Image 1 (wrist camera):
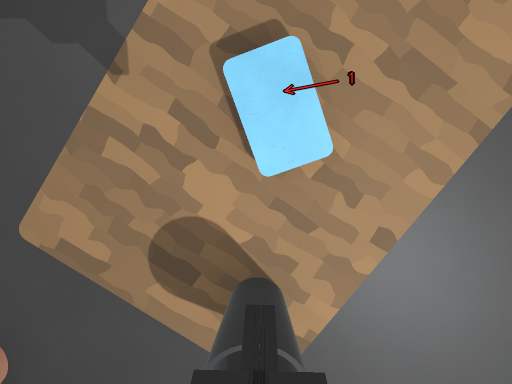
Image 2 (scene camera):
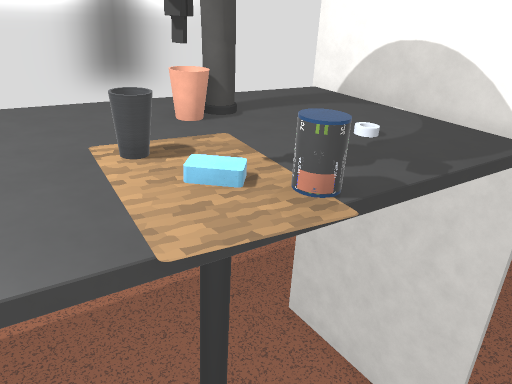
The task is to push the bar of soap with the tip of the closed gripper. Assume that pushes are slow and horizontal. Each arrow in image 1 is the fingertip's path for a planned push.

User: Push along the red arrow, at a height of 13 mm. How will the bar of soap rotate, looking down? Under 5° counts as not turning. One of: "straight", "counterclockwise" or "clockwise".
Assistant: counterclockwise

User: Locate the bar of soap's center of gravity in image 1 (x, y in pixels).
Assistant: [278, 108]
